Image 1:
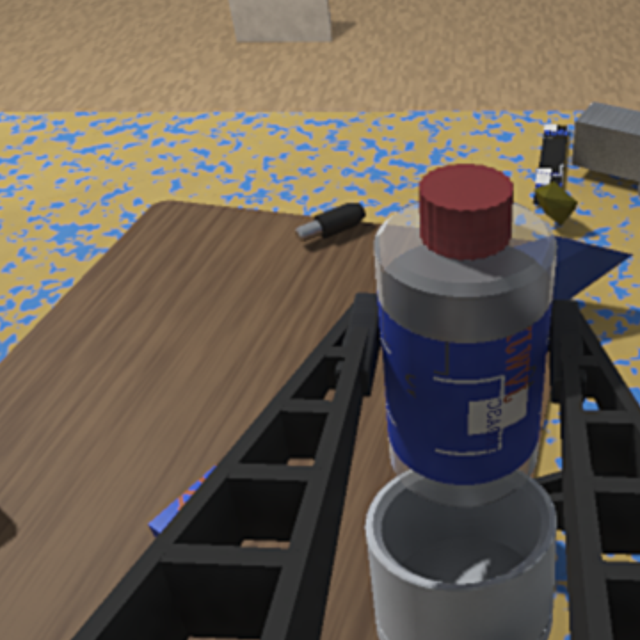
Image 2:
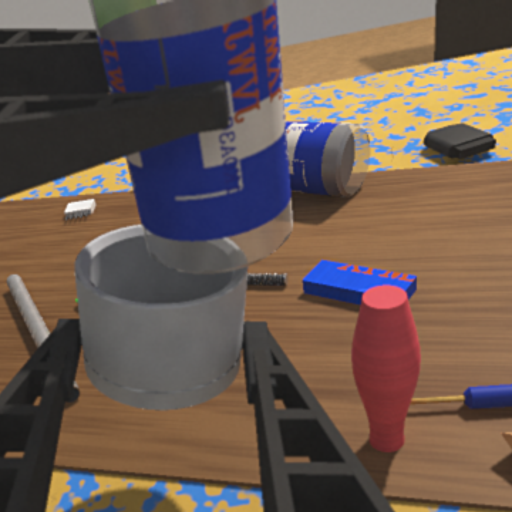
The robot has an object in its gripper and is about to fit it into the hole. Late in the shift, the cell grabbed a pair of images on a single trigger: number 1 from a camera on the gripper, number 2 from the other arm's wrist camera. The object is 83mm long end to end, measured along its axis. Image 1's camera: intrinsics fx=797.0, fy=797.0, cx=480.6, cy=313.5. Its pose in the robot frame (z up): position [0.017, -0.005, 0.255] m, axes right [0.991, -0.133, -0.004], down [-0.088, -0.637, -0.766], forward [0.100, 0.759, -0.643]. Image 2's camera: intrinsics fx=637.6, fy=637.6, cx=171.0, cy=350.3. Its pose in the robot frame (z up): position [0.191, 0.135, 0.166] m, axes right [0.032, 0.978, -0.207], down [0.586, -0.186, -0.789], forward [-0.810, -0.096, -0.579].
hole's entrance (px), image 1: (461, 516)
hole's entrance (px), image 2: (161, 260)
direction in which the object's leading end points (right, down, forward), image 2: [0.18, 0.78, 0.60]
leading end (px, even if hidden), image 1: (463, 452)
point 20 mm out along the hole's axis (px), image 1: (458, 455)
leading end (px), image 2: (219, 238)
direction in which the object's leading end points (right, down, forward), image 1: [-0.02, 0.78, 0.62]
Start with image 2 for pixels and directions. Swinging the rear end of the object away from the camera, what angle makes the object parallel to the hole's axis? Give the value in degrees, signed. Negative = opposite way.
1.4
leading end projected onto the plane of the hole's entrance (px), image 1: (464, 475)
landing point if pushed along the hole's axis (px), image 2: (218, 264)
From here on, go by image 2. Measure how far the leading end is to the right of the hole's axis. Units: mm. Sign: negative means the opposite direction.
16.2
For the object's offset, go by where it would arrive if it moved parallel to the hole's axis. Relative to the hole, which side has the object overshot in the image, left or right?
Right
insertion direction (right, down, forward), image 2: [0.00, 0.80, 0.60]
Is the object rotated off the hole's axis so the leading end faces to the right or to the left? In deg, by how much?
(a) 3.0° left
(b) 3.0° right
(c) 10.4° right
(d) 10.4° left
c
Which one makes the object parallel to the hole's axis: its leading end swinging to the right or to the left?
left
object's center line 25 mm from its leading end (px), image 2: (205, 150)
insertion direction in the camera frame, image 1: [0.02, 0.88, 0.47]
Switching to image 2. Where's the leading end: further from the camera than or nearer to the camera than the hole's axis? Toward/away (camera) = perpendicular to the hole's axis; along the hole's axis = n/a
nearer
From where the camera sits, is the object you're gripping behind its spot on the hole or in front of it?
In front
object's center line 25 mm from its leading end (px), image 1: (464, 386)
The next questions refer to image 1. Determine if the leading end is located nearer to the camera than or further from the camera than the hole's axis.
further
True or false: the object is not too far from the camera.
False
